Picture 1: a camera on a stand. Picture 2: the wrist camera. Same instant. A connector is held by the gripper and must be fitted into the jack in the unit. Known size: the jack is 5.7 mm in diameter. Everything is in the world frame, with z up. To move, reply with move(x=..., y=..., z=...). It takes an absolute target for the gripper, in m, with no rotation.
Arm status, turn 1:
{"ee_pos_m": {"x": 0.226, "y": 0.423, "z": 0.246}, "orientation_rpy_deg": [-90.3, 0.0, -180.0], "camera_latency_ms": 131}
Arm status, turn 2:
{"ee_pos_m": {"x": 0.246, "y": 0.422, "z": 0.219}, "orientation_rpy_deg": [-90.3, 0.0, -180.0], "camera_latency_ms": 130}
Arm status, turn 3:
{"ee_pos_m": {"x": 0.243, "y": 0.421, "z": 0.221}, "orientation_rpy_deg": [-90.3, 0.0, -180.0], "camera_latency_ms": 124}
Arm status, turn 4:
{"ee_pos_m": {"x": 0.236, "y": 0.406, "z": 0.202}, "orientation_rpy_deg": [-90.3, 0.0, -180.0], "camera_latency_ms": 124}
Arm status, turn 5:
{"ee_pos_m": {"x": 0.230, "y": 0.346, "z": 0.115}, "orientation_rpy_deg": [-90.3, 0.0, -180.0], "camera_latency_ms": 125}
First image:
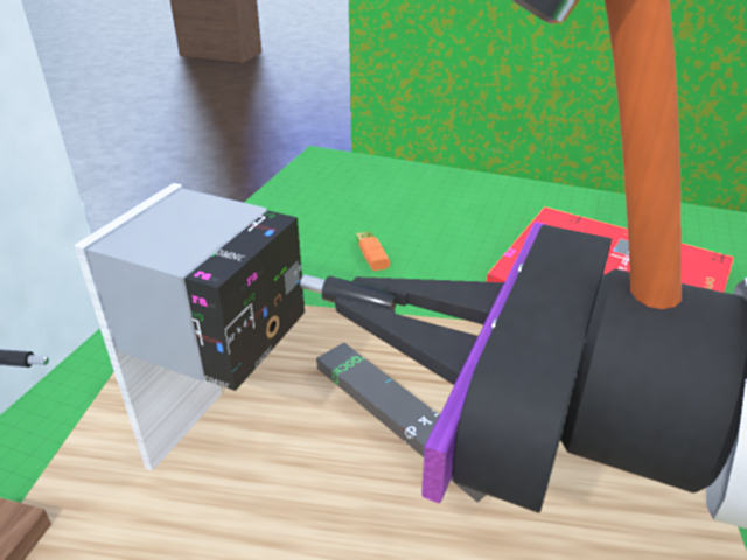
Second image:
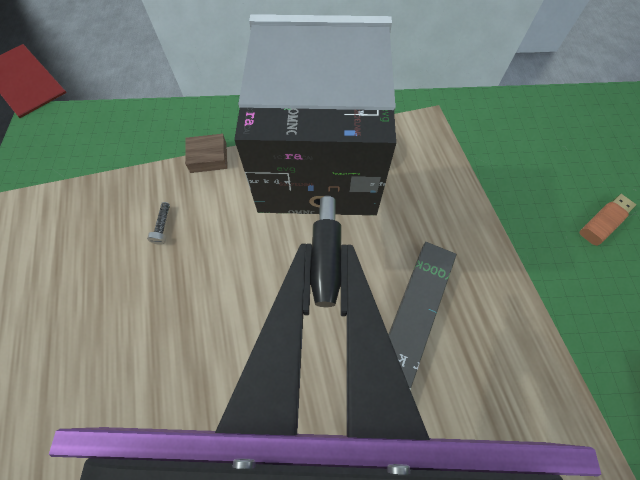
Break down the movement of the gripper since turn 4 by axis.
{"x": -0.006, "y": -0.060, "z": -0.087}

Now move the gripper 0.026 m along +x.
move(x=0.256, y=0.346, z=0.115)

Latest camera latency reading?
125 ms
